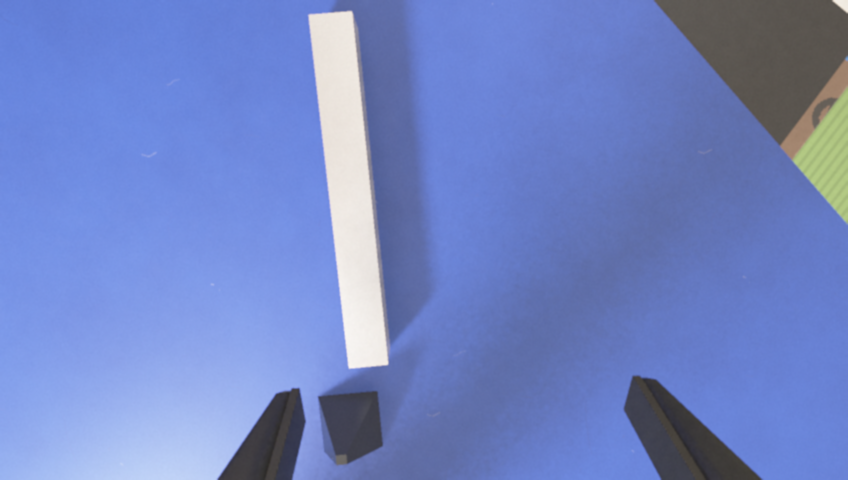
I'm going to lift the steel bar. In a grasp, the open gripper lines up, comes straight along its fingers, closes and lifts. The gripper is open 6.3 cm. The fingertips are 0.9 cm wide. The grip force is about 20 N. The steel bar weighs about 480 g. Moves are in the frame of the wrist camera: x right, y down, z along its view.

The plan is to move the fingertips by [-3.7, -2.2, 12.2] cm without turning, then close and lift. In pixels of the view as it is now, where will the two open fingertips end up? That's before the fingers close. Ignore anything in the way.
[292, 260] and [429, 256]

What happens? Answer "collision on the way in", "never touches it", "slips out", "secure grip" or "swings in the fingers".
secure grip
